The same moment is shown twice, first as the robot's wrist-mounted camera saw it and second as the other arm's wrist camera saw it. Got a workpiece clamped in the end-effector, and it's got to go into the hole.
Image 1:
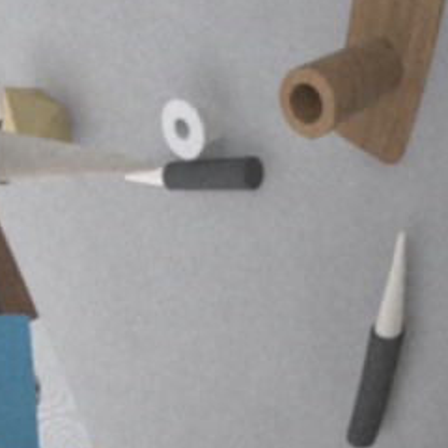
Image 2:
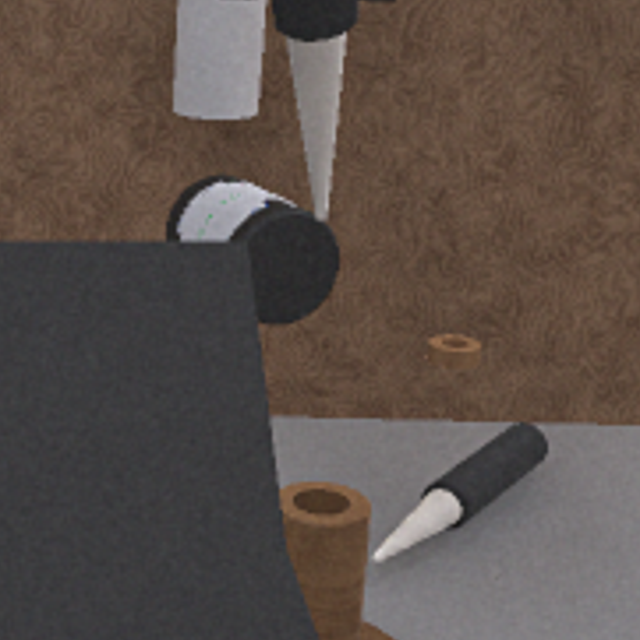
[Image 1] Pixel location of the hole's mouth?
(305, 103)
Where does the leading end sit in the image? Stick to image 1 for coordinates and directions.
(154, 166)
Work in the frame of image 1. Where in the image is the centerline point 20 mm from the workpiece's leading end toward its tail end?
(77, 161)
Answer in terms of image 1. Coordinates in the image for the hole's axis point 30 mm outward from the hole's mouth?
(242, 133)
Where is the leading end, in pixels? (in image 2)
(321, 217)
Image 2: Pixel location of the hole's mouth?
(321, 501)
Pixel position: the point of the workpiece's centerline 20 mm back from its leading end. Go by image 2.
(318, 129)
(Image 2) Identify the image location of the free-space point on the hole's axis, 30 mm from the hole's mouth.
(330, 372)
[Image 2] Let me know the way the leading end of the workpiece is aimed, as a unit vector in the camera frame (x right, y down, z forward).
[0.15, 0.76, 0.64]
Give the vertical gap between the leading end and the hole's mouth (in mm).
63
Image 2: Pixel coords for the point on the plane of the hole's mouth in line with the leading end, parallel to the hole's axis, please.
(303, 502)
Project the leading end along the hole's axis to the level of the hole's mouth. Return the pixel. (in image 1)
(313, 94)
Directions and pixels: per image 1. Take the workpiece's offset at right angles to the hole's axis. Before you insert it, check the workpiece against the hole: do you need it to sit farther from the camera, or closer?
Farther
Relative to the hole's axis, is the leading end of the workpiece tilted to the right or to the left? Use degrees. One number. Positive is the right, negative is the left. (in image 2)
4
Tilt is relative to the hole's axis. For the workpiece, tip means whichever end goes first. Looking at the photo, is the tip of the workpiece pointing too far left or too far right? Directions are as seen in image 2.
It's pointing too far right.
